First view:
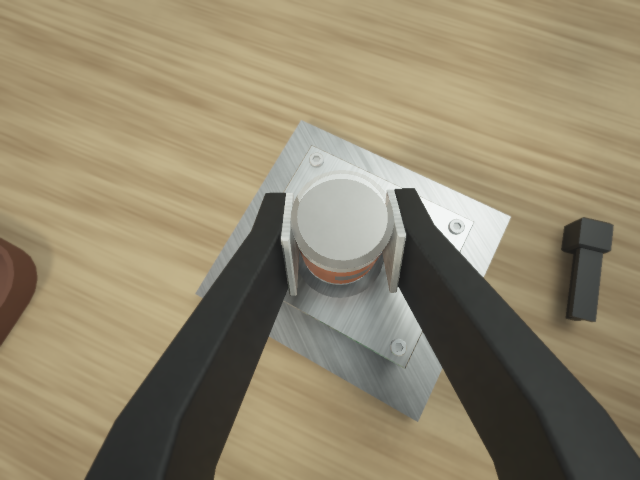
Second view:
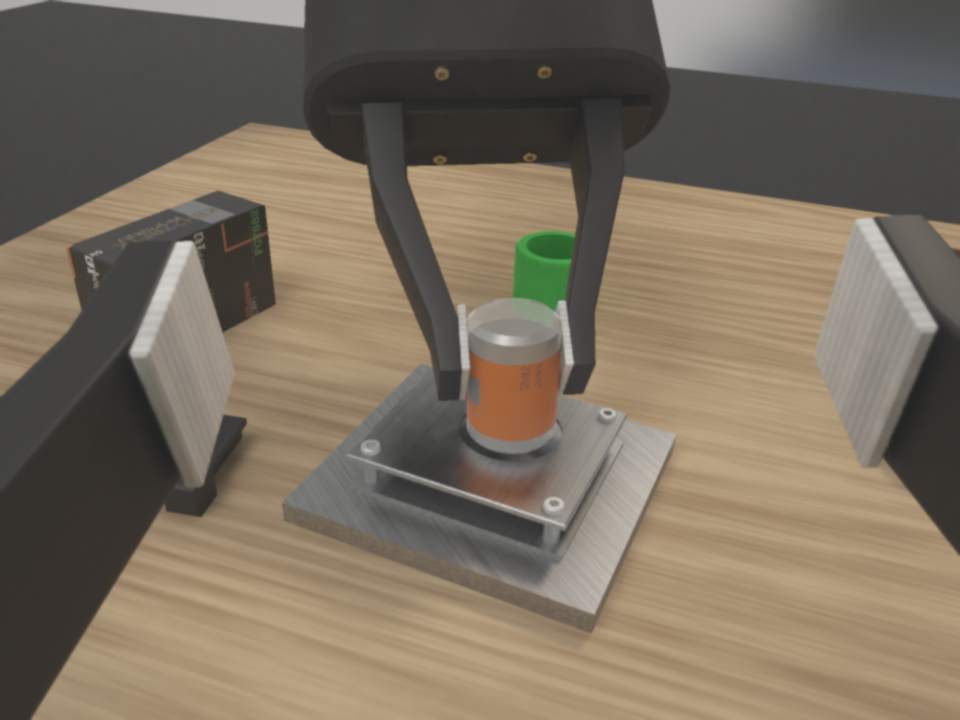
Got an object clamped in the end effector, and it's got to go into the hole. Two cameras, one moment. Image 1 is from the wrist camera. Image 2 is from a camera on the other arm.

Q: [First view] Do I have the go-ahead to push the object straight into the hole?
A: Yes. It's lined up and straight, so slide it straight in.
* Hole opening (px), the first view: [339, 253]
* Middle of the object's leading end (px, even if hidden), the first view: [339, 248]
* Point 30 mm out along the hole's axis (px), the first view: [339, 232]
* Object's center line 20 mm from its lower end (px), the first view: [340, 235]
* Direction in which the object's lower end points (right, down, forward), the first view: [0.03, 0.22, 0.98]
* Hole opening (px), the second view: [510, 428]
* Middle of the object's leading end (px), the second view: [511, 430]
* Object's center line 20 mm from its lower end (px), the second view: [512, 378]
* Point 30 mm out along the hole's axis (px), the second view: [515, 349]
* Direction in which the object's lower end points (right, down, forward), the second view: [0.00, 0.86, 0.52]
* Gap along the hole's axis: 0.5 mm
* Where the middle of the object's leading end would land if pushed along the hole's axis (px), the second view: [511, 432]
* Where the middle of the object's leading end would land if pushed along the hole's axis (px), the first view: [339, 248]
